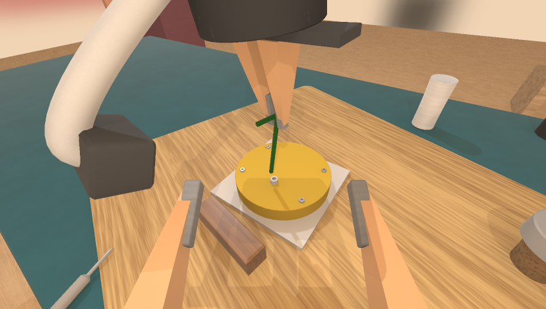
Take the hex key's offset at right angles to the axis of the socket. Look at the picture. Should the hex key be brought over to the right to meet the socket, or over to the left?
right
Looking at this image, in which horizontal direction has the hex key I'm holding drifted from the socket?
To the left.
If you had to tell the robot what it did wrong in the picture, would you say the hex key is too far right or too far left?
I'd say it's too far left.
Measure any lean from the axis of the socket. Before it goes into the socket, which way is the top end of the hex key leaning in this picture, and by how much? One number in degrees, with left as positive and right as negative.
-7°
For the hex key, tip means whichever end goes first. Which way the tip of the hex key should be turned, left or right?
It should be turned to the right.
